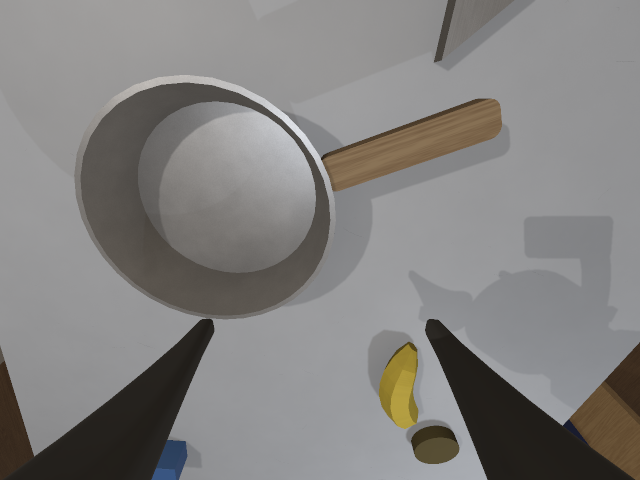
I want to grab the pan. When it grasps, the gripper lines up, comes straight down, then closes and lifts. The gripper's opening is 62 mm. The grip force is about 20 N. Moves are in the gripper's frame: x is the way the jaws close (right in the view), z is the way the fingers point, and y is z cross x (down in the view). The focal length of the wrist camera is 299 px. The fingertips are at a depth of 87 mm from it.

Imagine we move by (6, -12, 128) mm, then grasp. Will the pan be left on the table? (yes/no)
yes
